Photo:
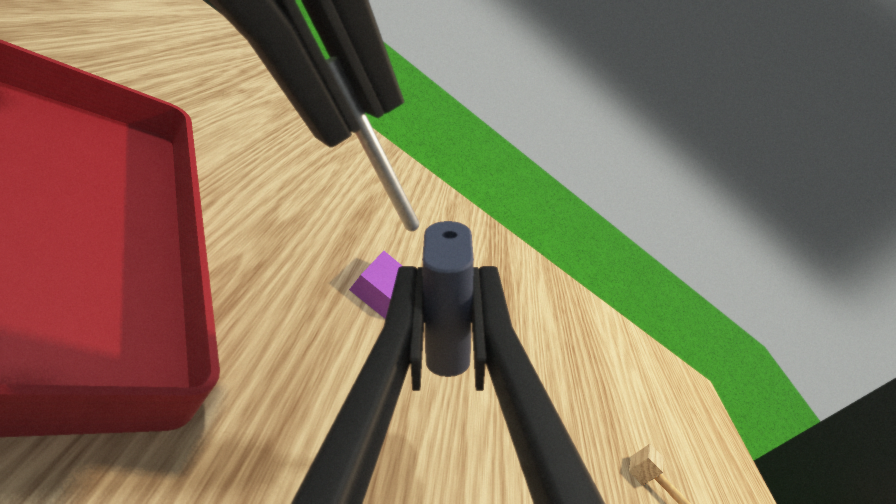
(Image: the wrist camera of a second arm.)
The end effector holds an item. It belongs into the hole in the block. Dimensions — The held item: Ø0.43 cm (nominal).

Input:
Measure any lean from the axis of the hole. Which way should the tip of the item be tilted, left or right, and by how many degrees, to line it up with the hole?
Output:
Left, 20 degrees

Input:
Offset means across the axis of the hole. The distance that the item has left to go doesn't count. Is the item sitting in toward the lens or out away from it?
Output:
in

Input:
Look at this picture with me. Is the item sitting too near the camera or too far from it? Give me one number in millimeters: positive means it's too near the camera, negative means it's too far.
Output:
+6.9 mm

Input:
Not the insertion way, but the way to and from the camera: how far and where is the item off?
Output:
6.9 mm too close to the camera

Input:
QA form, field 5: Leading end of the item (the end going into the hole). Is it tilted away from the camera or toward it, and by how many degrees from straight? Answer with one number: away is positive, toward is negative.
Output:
8°

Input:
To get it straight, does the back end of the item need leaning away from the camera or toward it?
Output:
Away from the camera

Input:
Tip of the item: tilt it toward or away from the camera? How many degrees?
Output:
Toward, 8°

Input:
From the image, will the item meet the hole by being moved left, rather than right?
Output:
No

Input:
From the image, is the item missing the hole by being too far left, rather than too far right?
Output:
Yes
